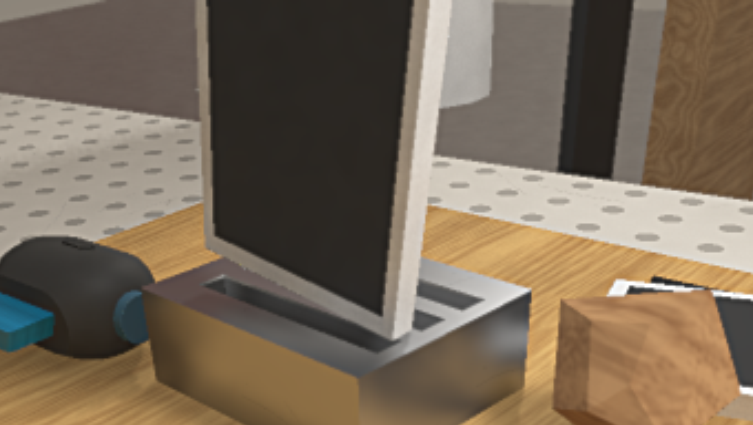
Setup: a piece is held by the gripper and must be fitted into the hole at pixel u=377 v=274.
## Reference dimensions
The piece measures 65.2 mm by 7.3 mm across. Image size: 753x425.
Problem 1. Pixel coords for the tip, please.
[302, 287]
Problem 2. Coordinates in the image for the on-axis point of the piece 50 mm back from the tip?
[310, 82]
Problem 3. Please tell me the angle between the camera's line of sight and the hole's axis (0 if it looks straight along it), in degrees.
69°
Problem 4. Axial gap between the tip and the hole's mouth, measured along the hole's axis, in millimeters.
4.9 mm
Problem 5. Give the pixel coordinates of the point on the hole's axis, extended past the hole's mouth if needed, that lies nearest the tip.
[377, 256]
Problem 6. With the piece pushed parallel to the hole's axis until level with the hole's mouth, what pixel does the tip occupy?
[303, 305]
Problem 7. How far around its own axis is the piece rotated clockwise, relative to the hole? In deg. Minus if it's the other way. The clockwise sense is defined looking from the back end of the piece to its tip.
-4
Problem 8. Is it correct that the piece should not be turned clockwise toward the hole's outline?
No
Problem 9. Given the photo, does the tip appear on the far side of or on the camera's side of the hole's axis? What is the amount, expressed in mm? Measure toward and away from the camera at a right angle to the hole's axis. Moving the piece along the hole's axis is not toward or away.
Camera's side, 19.3 mm
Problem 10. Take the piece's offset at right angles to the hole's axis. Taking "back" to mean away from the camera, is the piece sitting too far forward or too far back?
too far forward
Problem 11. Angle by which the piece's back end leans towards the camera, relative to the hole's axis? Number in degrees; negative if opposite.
6
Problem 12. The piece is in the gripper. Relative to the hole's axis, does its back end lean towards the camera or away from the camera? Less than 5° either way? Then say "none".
Towards
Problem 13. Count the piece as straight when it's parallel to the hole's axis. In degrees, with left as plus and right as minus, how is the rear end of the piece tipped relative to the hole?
-6°
